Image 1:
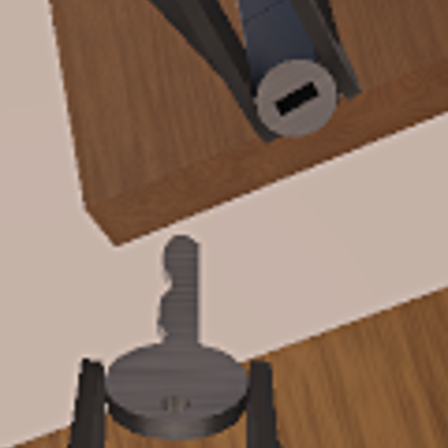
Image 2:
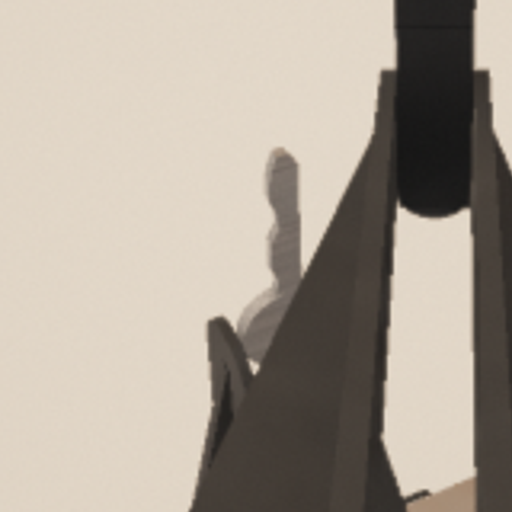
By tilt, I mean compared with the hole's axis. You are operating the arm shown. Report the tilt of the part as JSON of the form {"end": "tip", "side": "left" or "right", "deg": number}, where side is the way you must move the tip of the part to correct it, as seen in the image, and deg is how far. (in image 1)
{"end": "tip", "side": "left", "deg": 2}
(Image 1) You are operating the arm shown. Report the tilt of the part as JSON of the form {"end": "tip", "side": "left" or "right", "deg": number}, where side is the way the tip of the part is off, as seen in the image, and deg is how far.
{"end": "tip", "side": "right", "deg": 2}
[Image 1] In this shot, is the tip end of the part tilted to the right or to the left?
It's tilted to the right.
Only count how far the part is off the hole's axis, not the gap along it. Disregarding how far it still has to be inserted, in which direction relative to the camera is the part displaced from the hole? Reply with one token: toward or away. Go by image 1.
away
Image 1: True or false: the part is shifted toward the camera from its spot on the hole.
False
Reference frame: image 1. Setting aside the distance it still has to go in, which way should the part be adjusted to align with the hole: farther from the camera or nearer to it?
Nearer
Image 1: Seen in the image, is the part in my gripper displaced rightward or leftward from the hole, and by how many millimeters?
Leftward, 20.4 mm
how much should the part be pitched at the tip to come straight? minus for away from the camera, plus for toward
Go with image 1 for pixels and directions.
-2°
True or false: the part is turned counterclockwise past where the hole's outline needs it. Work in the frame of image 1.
False
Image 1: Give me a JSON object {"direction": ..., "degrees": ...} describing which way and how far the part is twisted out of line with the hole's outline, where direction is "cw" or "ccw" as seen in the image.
{"direction": "cw", "degrees": 30}
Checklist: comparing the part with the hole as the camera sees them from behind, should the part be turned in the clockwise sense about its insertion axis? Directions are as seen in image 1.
No
